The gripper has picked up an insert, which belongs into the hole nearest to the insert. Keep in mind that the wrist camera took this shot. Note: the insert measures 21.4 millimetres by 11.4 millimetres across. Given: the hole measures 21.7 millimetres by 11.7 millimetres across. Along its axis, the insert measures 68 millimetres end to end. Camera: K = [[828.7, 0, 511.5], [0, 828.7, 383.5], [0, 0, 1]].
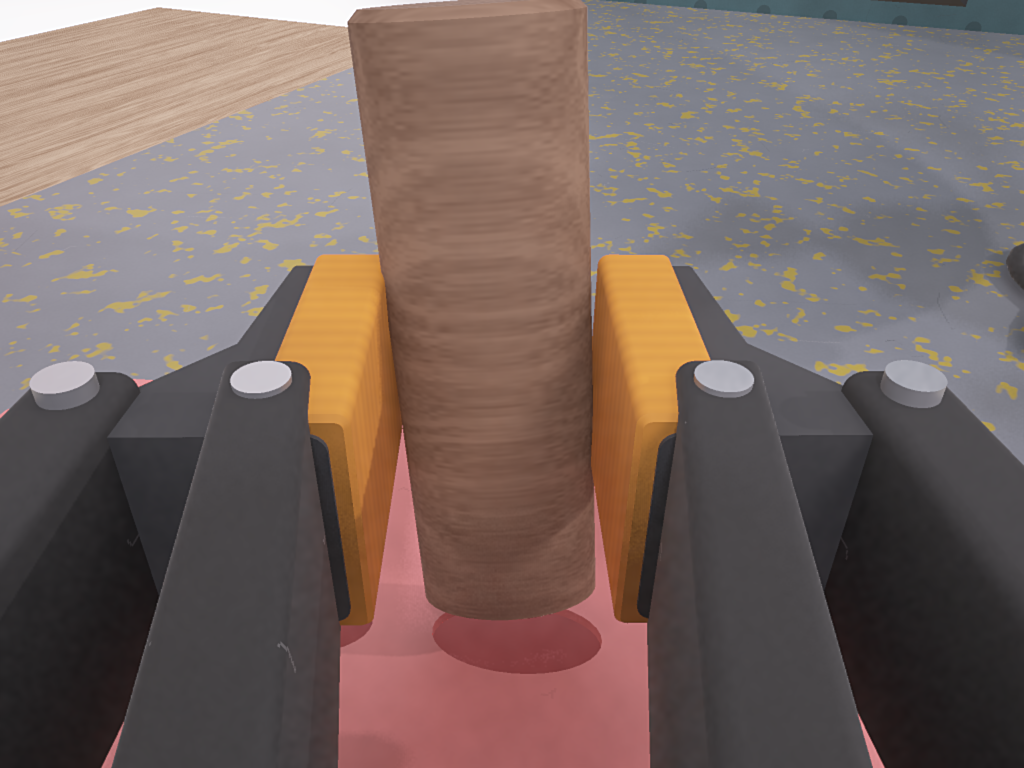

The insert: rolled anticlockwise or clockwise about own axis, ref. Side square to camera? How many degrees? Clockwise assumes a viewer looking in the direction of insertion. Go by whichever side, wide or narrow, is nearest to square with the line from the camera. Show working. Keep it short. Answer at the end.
Across its tip, its midline runs from (435, 597) to (586, 589)
Square to the camera, that would run from (435, 599) to (586, 587)
So it's rolled about 2° clockwise
So: Clockwise, 2°
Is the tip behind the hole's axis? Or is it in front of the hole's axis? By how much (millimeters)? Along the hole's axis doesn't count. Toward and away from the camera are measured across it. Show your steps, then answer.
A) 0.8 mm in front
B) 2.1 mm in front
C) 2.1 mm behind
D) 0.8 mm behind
Tip at (510, 593), hole at (516, 634)
Gap along the axis ≈ 5.3 mm
Pushed straight in, it lands at (510, 621)
Its miss has a component of 13.2 px away from the viewer
Scale that way ≈ 6.24 px/mm
Offset = 13.2 / 6.24 = 2.1 mm
So: C
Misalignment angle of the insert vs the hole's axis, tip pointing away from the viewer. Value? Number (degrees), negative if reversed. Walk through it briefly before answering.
If it were straight, the insert would be seen about 42° from end-on
It's seen about 48° from end-on
Its top leans 48 - 42 = 6° away from the viewer, so its tip points toward the viewer
So: -6
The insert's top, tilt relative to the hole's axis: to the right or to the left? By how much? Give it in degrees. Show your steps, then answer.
Tip at (510, 593)
50 mm back along its center line: (481, 201)
If it were straight, that would be at (515, 220)
The difference has a component of 36.5 px to the left
At about 10.49 px/mm, that's 36.5 / 10.49 = 3.5 mm
Its top leans asin(3.5 / 50) = 4° that way, so its tip points to the right
So: Left, 4°
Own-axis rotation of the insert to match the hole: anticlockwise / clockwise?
Clockwise
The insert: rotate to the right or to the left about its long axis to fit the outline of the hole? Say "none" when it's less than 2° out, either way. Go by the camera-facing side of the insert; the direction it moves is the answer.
Left
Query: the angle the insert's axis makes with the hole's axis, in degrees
7°
